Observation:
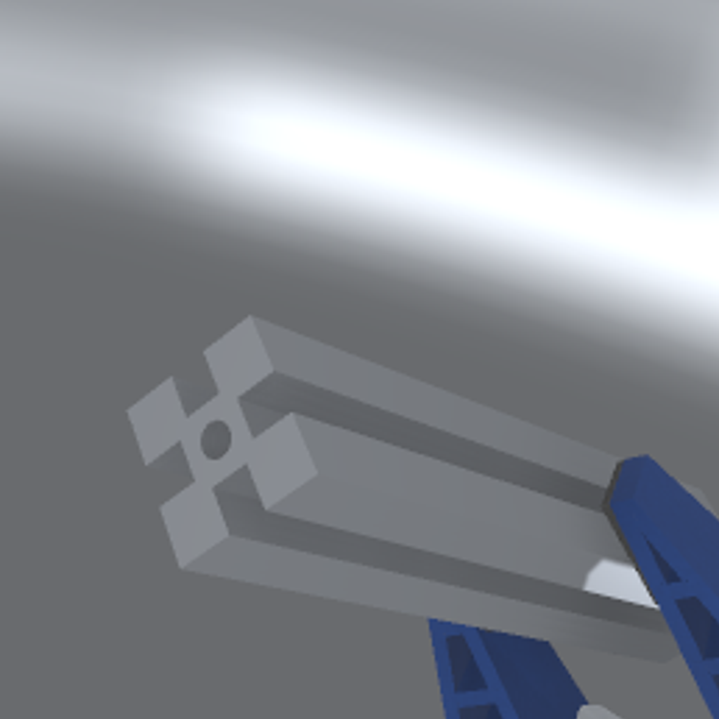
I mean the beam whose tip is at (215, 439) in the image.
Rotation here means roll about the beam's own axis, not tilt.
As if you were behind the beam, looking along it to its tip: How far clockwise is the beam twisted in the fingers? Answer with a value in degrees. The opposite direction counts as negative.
18
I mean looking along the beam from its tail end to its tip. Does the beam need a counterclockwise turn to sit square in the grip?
yes
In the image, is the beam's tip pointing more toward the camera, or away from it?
toward
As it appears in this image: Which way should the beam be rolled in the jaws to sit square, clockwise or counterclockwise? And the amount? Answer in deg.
clockwise, 18 degrees
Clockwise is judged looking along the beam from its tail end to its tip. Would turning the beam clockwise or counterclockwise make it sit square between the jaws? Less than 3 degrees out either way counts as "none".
counterclockwise
